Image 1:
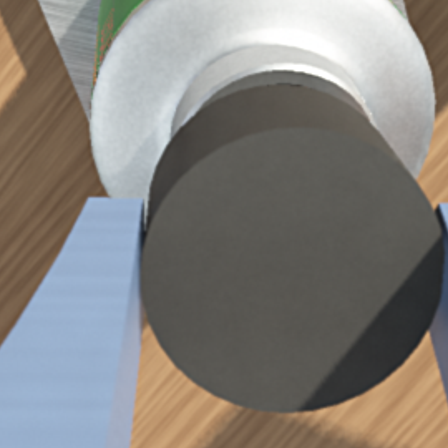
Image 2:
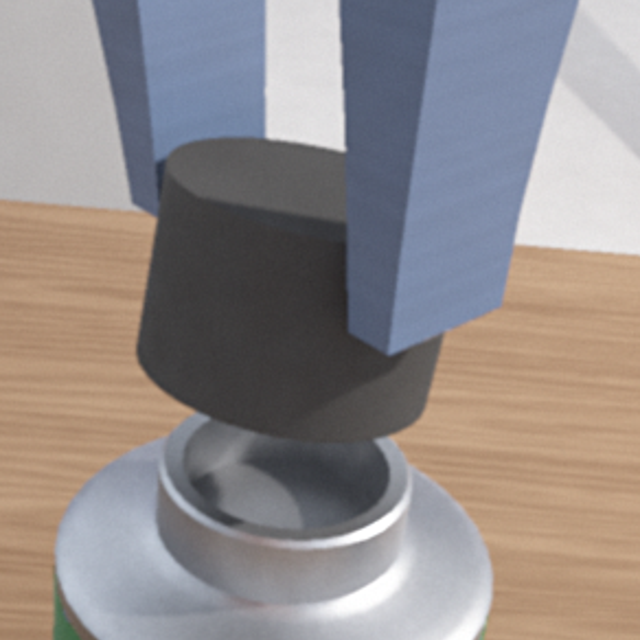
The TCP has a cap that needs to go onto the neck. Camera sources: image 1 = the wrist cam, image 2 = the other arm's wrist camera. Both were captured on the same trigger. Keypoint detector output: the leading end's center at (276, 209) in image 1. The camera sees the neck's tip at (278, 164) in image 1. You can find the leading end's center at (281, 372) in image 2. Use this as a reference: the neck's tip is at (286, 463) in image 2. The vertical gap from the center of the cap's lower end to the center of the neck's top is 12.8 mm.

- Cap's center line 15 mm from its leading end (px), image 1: (287, 248)
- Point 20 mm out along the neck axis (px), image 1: (299, 229)
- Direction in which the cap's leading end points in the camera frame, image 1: [-0.10, -0.26, 0.96]
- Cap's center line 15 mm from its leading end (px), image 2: (305, 259)
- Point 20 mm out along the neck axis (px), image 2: (303, 328)
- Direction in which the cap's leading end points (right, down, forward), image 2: [-0.20, 0.89, 0.42]
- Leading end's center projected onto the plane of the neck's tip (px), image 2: (272, 457)
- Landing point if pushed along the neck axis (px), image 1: (265, 169)
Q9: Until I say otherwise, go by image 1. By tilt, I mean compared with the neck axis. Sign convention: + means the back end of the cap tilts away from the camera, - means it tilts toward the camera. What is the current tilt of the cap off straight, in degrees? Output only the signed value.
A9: -10
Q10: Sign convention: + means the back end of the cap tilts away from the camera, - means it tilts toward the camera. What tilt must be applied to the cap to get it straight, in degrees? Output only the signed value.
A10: +10
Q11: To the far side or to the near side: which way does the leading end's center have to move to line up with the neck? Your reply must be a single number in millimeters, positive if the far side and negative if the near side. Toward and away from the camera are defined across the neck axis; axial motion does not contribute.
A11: 0
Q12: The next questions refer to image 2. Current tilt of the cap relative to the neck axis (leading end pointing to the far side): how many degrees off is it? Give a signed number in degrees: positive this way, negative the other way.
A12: -8
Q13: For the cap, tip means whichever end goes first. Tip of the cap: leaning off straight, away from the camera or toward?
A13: Toward
